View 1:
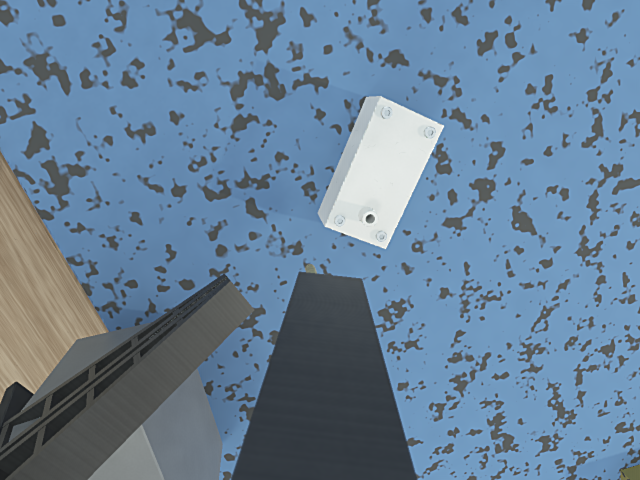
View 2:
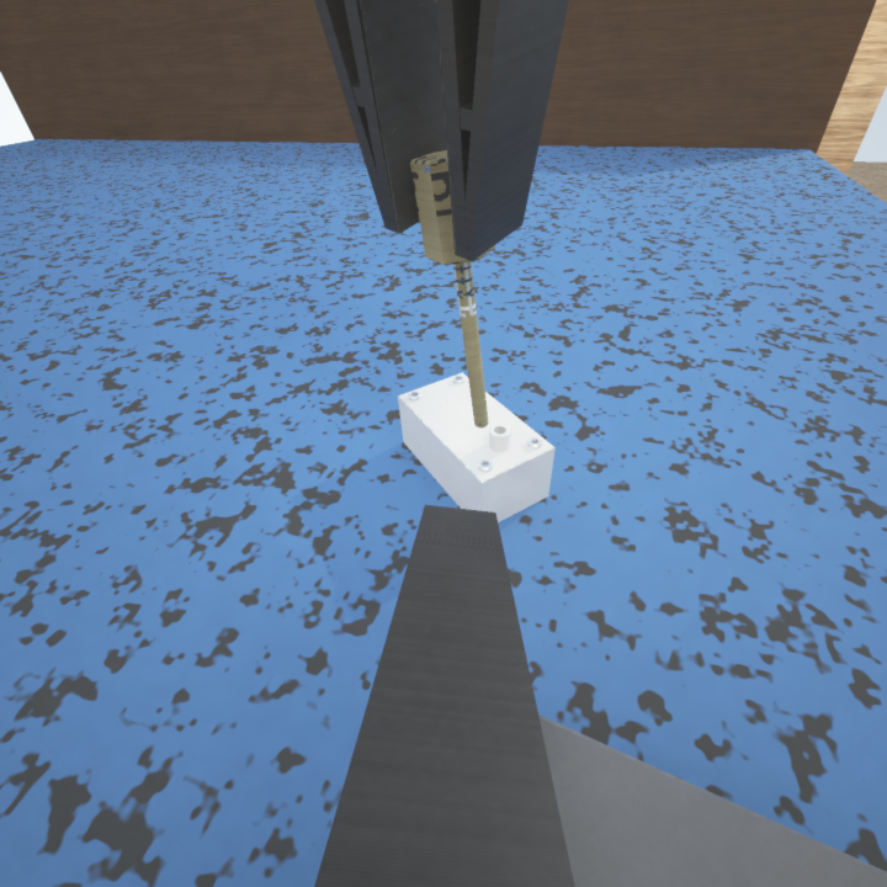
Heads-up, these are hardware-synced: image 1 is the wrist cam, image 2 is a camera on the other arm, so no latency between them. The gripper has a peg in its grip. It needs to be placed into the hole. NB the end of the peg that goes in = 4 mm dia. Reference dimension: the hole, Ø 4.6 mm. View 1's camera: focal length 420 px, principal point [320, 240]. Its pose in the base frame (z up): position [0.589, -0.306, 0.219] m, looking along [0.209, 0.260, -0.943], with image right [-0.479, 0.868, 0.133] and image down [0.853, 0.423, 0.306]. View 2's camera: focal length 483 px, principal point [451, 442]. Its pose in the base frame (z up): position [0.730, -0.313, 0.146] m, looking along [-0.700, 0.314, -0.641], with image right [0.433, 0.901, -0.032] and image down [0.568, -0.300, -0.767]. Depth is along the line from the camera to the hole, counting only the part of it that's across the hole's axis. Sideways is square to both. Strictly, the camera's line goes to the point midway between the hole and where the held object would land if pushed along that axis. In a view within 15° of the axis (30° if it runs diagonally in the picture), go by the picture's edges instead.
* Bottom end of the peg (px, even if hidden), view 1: [310, 268]
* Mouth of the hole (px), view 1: [370, 218]
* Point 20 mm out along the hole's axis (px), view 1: [381, 231]
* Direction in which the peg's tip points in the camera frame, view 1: [-0.11, -0.20, 0.97]
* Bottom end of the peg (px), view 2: [481, 425]
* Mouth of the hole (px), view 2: [499, 430]
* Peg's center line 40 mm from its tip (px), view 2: [464, 285]
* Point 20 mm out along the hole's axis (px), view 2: [501, 384]
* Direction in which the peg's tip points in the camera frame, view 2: [0.14, 0.79, 0.60]
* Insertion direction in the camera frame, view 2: [0.03, 0.77, 0.64]
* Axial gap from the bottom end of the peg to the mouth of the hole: 28.0 mm
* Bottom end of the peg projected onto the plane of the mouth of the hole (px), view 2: [481, 494]
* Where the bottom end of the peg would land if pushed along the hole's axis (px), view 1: [303, 246]

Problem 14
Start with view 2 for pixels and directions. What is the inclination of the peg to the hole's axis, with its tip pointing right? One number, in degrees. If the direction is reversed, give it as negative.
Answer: 6.2

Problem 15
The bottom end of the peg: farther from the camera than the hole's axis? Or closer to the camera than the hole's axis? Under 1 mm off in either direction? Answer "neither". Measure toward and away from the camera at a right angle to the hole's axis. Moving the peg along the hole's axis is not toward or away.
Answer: Closer

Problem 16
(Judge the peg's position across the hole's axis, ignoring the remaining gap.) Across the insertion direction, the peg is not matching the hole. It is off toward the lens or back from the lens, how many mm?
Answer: Toward the lens, 33.2 mm.

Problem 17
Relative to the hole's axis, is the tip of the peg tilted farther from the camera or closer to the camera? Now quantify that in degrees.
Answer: Closer, 2.2°

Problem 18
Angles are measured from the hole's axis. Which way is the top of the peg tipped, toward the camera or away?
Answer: away

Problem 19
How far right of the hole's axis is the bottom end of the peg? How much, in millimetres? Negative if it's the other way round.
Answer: -5.8

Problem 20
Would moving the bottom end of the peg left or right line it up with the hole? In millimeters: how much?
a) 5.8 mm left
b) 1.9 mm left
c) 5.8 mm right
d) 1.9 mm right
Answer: c
